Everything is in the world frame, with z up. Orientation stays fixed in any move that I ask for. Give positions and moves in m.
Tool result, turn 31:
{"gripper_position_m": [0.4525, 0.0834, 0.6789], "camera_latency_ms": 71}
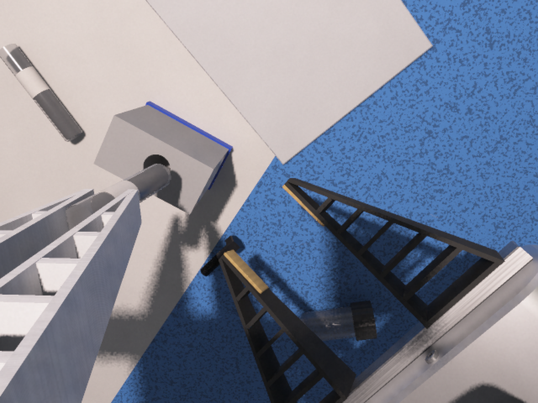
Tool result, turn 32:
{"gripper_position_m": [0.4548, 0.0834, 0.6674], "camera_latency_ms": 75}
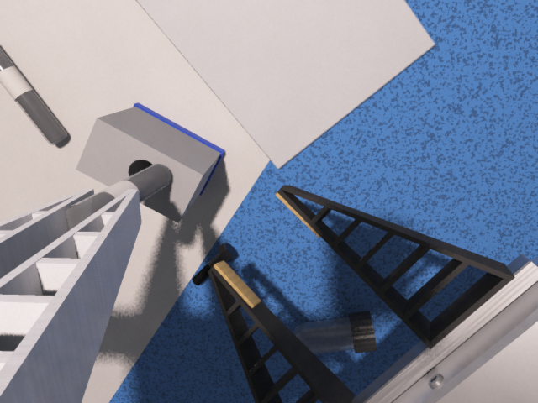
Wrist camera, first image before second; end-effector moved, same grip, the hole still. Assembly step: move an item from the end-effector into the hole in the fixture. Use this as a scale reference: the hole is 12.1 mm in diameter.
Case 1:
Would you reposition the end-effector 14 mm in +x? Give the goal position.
[0.4688, 0.0834, 0.6674]
